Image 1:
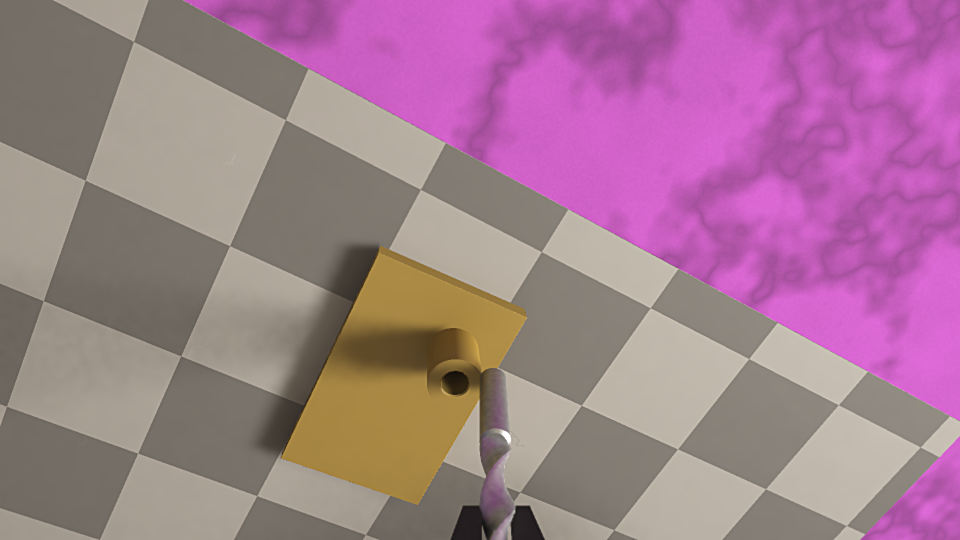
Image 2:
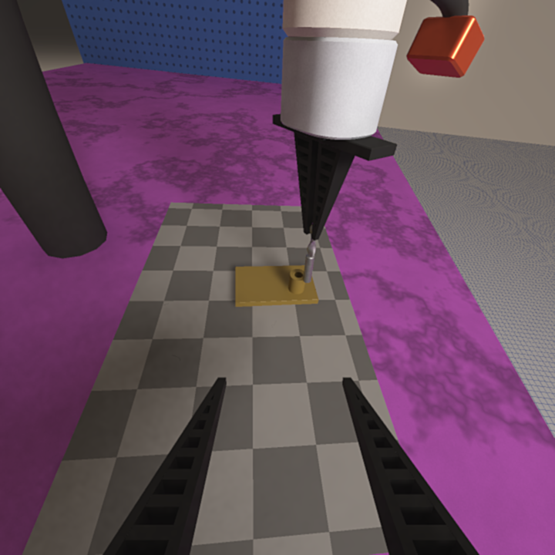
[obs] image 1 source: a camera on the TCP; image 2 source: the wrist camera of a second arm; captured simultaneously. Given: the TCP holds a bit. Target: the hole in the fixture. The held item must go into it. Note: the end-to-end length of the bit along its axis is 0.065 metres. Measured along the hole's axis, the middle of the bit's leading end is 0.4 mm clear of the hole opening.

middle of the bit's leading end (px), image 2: (306, 280)
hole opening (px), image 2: (298, 274)
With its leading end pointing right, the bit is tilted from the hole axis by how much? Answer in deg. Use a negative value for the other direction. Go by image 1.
4
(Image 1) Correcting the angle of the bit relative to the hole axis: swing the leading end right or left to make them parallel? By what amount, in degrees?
left, 4 degrees
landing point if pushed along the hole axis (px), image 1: (492, 377)
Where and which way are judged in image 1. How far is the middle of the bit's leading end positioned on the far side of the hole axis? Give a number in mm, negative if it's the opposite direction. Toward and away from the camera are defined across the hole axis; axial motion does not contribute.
-0.7
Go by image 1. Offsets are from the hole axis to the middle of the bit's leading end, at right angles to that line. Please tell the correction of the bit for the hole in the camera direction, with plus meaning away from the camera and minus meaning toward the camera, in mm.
+0.7 mm
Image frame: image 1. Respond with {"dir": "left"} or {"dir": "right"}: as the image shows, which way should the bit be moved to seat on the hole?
{"dir": "left"}
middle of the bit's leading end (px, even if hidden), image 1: (492, 378)
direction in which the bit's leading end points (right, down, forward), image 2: [-0.03, 0.75, 0.66]
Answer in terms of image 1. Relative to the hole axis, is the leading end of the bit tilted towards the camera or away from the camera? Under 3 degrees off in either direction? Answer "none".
none
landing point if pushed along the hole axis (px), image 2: (306, 281)
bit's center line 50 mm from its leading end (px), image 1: (497, 505)
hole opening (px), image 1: (455, 383)
